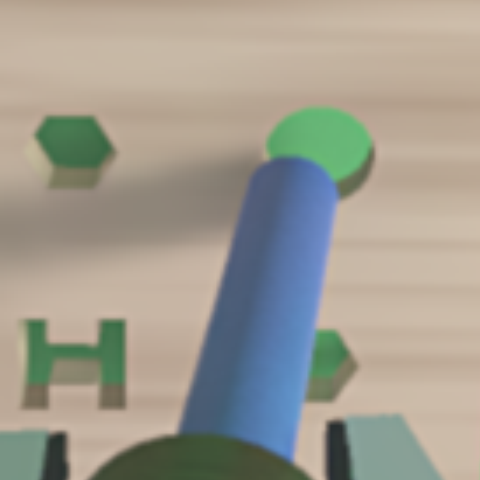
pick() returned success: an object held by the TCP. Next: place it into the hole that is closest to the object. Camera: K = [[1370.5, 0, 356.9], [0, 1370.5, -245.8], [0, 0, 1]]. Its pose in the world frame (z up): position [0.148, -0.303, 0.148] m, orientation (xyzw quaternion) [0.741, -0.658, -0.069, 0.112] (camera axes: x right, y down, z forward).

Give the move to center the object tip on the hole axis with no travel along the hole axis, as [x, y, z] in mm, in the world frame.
[3.7, -2.2, 0.0]
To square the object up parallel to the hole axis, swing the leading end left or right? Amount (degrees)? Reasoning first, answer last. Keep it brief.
Leading end at (293, 189)
30 mm back along its center line: (246, 393)
If it were straight, that would be at (293, 396)
The difference has a component of 46.8 px left
At about 12.28 px/mm, that's 46.8 / 12.28 = 3.8 mm
Its rear end leans asin(3.8 / 30) = 7° that way, so its leading end points right
Final answer: Left, 7°
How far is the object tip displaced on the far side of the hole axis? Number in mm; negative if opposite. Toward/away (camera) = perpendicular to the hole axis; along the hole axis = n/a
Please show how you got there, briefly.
Leading end at (293, 189), hole at (319, 156)
Gap along the axis ≈ 0.6 mm
Pushed straight in, it lands at (293, 186)
Its miss has a component of 29.5 px farther from the camera
Scale that way ≈ 8.64 px/mm
Offset = 29.5 / 8.64 = 3.4 mm
Final answer: 3.4
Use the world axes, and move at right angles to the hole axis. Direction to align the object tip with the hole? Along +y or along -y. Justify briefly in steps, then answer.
Move right ≈ 2.7 mm, along [0.13, -0.99, 0.00]
Move farther from the camera ≈ -3.4 mm, along [-0.99, -0.13, 0.00]
y: 2.7 × -0.99 + -3.4 × -0.13 = -2.2 mm
Final answer: -y
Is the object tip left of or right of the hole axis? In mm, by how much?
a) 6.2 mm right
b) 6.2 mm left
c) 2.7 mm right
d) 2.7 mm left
d
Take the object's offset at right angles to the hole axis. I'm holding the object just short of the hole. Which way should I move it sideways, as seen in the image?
Right.
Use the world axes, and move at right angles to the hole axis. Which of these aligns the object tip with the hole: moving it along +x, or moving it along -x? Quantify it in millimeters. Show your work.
Move right ≈ 2.7 mm, along [0.13, -0.99, 0.00]
Move farther from the camera ≈ -3.4 mm, along [-0.99, -0.13, 0.00]
x: 2.7 × 0.13 + -3.4 × -0.99 = 3.7 mm
Final answer: +x, 3.7 mm
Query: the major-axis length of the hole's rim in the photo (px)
111 px
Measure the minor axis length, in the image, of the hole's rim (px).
98 px
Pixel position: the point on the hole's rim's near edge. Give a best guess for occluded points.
(318, 106)
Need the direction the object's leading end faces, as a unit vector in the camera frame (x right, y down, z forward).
[0.08, -0.25, 0.97]
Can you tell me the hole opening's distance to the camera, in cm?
14.7 cm
